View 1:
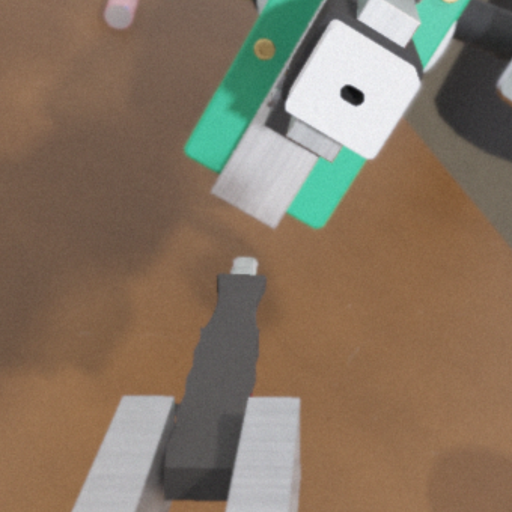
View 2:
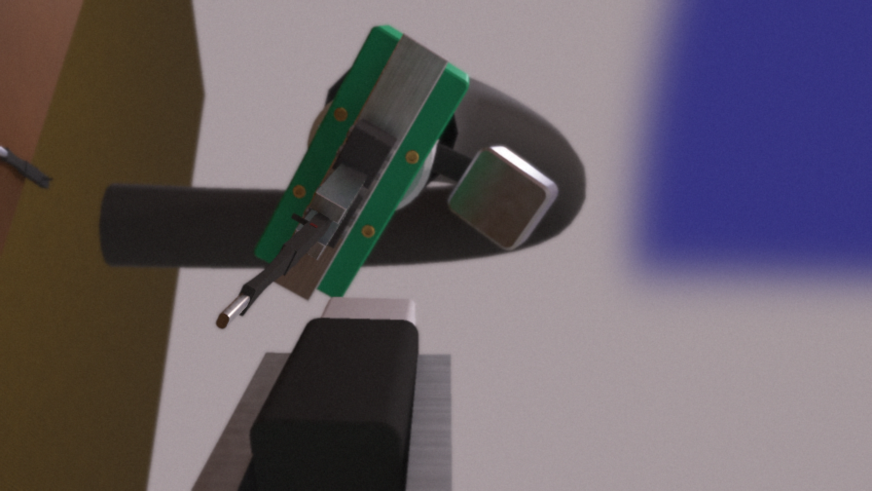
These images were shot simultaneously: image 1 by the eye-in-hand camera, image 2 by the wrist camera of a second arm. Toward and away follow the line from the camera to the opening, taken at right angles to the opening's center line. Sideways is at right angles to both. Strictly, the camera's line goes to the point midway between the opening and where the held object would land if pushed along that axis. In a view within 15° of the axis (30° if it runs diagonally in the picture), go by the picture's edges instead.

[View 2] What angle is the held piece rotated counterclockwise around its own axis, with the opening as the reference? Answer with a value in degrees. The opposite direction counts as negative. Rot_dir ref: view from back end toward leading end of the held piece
28.5
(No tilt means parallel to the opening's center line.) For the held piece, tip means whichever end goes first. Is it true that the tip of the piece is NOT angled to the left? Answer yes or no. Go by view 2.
no
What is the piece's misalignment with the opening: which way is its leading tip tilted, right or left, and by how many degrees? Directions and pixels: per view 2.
Left, 4.4 degrees
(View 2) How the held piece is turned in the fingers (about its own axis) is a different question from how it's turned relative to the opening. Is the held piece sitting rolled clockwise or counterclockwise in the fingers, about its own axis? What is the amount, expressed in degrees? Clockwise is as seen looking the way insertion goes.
clockwise, 2.1°
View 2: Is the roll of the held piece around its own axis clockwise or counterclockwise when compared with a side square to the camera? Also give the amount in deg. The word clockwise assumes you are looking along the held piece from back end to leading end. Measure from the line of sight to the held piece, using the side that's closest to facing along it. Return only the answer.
clockwise, 16.8°
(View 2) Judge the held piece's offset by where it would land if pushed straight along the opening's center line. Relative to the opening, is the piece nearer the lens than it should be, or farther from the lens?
Farther
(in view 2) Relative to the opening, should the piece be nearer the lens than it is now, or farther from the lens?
Nearer
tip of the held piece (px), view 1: (245, 263)
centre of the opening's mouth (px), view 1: (352, 95)
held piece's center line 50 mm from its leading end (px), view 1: (219, 396)
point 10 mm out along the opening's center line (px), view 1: (352, 109)
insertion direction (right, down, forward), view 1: [0.01, -0.34, 0.94]
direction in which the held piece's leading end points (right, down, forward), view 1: [-0.04, -0.26, 0.96]
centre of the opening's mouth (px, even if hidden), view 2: (372, 340)
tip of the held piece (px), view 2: (222, 321)
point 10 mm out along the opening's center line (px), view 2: (380, 316)
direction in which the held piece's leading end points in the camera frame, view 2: [-0.14, 0.33, -0.93]
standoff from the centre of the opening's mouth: 9 mm
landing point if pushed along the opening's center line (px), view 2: (204, 343)
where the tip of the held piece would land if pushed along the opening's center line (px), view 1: (250, 244)
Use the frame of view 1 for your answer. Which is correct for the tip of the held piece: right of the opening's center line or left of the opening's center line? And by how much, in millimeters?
left, 12 mm
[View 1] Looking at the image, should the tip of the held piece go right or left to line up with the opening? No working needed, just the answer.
right
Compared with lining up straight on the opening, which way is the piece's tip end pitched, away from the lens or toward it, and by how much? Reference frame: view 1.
Away from the lens, 4.7°
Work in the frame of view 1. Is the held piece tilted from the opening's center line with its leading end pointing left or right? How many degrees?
left, 1.8°
